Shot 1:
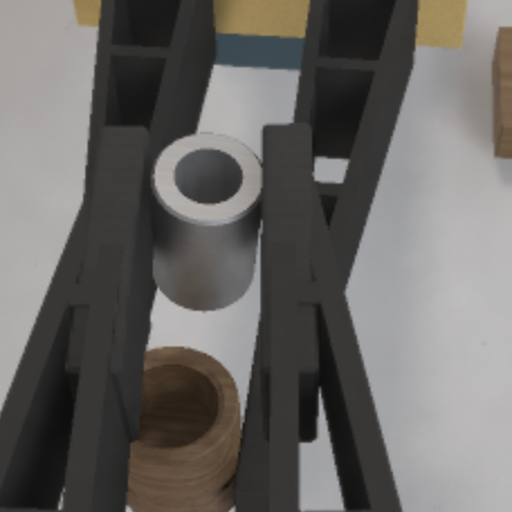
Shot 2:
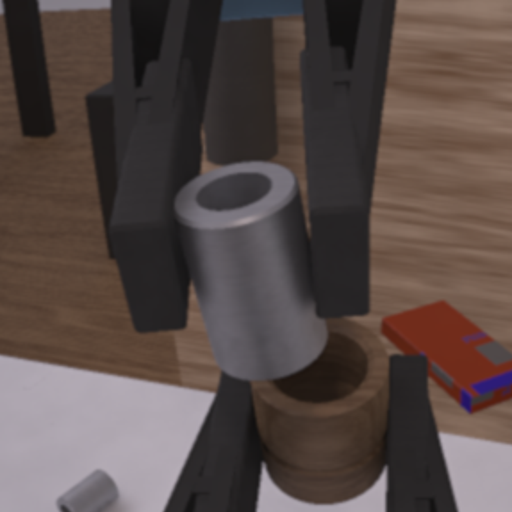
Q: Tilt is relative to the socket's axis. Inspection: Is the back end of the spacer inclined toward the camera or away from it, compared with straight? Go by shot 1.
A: The back end is inclined 8° toward the camera.

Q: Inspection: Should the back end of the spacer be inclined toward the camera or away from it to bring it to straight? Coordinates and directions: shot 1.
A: The back end should be inclined 8° away from the camera.

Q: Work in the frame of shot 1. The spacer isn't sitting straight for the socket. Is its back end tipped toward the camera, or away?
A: Toward

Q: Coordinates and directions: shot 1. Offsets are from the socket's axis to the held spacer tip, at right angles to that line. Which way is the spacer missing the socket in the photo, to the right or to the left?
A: It's missing it to the right.

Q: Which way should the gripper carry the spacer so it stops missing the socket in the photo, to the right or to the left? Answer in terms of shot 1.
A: It should carry it to the left.

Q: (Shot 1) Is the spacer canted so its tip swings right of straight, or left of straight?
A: Left

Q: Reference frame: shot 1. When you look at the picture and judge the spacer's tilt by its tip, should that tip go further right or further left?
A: The tip should go further right.

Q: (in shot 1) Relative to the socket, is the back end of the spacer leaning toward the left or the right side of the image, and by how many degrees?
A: Toward the right side, 5 degrees

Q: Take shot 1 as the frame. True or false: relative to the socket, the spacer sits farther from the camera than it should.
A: True

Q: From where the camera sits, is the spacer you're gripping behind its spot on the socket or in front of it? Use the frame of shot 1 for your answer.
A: Behind

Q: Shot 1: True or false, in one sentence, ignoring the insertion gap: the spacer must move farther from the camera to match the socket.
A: False, it must not move farther from the camera.
